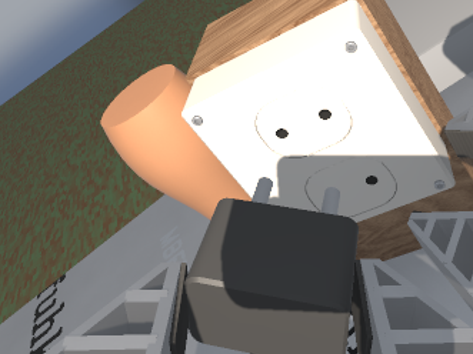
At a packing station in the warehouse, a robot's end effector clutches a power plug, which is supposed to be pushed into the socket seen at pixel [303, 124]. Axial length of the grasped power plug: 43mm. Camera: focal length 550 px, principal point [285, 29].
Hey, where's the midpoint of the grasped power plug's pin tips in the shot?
[299, 186]
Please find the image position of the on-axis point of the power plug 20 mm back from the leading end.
[285, 242]
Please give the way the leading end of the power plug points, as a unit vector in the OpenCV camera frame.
[0.19, -0.45, 0.87]
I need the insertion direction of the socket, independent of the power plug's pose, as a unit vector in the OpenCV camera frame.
[0.07, -0.48, 0.87]
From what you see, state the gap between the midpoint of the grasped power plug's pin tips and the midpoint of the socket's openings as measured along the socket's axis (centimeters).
5.1 cm
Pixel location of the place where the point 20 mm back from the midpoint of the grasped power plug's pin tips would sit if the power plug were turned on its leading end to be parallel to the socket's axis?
[294, 245]
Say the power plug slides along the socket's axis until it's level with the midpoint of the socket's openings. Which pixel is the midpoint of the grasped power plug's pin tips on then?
[306, 84]
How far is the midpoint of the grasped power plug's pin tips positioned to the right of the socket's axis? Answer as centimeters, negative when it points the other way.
0.0
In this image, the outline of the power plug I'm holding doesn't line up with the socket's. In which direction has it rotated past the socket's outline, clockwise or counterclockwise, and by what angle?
Clockwise, 33°.
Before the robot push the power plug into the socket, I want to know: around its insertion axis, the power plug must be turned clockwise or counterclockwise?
Counterclockwise
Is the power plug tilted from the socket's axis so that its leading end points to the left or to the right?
Right
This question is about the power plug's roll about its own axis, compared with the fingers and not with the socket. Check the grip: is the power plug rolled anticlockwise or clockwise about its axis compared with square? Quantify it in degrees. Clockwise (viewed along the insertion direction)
0°
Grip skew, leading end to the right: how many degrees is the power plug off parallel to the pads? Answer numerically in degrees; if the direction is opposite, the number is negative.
+13
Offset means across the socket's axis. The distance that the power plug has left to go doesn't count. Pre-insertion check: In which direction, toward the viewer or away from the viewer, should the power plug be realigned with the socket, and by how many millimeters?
Away from the viewer, 18 mm
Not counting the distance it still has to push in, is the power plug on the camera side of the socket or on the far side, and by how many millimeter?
On the camera side, 18 mm.
